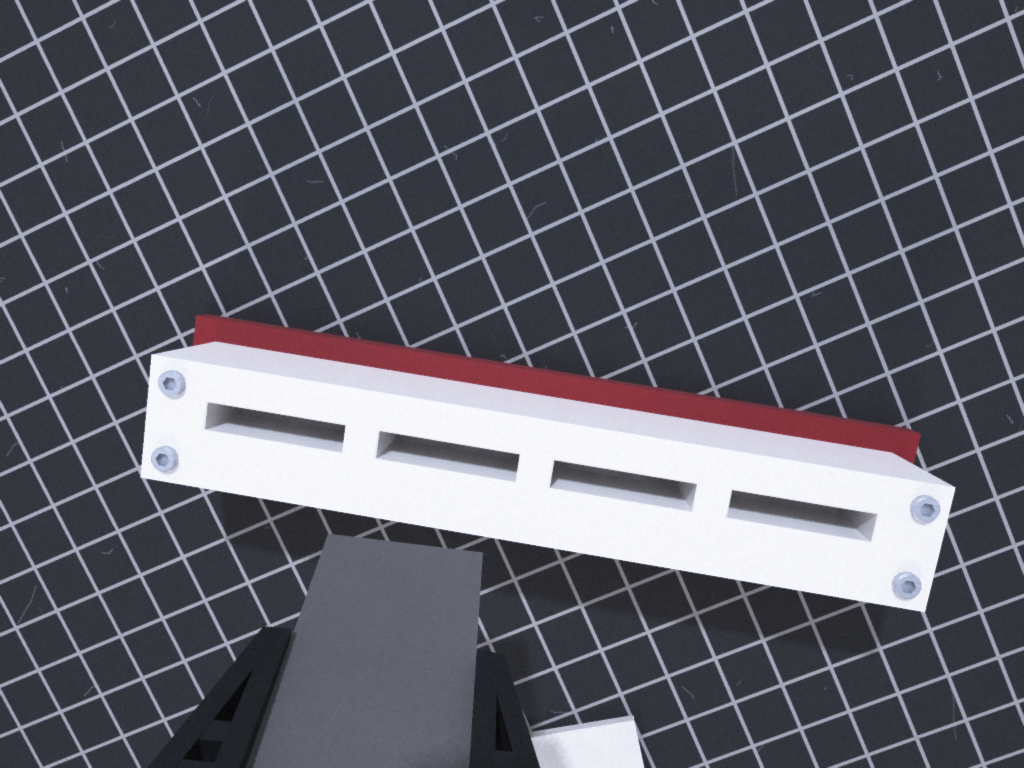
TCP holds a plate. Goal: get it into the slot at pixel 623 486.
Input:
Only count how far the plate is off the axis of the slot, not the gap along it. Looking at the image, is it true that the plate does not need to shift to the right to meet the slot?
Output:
No
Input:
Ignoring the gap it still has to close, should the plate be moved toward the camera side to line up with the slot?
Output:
Yes
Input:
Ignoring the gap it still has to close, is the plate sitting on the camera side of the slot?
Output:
No
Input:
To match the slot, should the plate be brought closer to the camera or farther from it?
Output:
Closer
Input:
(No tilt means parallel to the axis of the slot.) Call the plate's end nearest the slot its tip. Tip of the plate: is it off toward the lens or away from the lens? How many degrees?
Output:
Toward the lens, 17°
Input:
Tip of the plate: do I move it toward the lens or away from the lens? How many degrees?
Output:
Away from the lens, 17°
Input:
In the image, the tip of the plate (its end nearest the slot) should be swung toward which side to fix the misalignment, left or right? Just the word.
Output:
right
